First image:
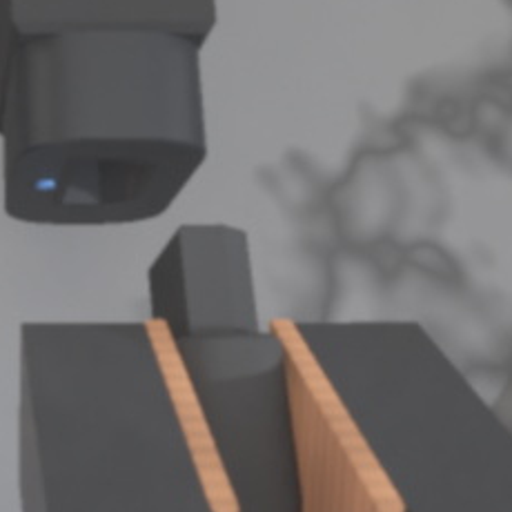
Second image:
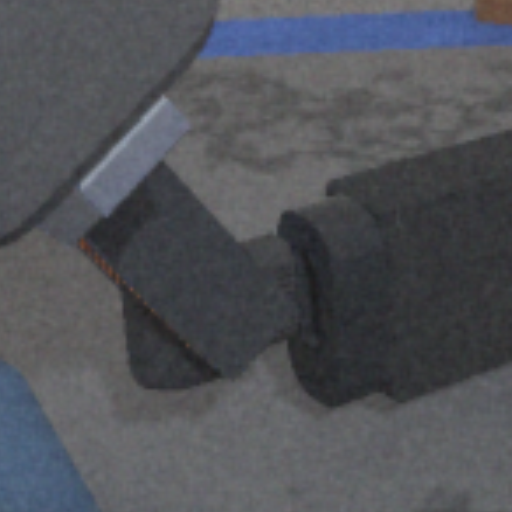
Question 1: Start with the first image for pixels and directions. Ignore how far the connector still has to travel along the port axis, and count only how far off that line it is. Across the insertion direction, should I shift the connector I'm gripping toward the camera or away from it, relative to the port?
I should shift it away from the camera.

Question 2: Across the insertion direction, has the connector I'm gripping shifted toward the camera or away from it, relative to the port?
It has shifted toward the camera.

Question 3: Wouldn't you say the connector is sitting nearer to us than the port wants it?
Yes

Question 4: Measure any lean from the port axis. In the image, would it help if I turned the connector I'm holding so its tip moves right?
Yes

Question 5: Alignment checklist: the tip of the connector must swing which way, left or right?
right

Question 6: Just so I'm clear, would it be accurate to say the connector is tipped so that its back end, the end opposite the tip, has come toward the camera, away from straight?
Yes

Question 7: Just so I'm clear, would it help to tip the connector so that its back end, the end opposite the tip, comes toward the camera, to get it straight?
No

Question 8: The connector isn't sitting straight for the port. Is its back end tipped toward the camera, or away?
Toward

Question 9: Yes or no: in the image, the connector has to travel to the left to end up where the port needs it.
Yes

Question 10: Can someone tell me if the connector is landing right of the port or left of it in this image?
It's landing right of it.

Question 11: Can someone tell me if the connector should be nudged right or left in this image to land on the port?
It should be nudged left.
